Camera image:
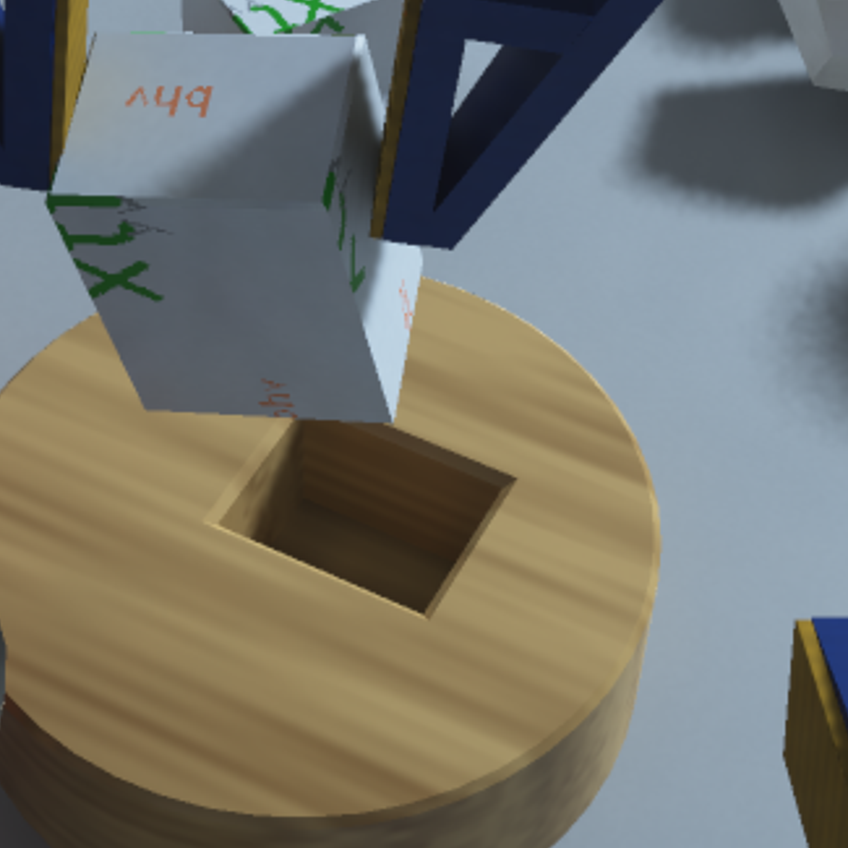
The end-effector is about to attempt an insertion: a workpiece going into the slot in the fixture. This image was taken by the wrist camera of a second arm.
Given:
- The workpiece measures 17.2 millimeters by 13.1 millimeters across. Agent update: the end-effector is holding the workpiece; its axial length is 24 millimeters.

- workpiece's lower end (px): [286, 337]
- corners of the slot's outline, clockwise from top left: [303, 399], [503, 481], [423, 608], [216, 518]
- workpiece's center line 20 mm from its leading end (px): [220, 157]
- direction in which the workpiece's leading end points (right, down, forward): [0.18, 0.53, 0.83]
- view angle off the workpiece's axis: 36 deg
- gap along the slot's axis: 28 mm
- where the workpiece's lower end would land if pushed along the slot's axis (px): [290, 582]
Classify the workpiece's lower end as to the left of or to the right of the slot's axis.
left
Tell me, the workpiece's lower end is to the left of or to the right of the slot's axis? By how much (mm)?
left, 6 mm
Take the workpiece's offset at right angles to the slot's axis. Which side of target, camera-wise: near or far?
Near.
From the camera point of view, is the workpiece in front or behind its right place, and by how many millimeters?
In front, 8 mm
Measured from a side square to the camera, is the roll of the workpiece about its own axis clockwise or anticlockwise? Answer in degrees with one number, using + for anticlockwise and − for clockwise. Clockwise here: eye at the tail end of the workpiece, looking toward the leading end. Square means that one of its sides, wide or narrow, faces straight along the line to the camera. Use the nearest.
-27
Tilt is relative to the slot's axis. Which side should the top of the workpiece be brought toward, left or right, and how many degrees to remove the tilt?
Right, 11°
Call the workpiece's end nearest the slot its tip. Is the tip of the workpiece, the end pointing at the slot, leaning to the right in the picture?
Yes
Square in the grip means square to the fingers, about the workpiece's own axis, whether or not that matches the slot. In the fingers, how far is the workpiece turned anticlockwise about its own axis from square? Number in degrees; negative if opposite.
-3
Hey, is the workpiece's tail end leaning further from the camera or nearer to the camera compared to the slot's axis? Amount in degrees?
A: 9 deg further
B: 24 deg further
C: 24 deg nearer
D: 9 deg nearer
D
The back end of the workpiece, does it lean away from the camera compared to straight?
No
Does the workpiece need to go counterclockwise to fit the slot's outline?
No
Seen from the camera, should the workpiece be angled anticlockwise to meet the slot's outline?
No
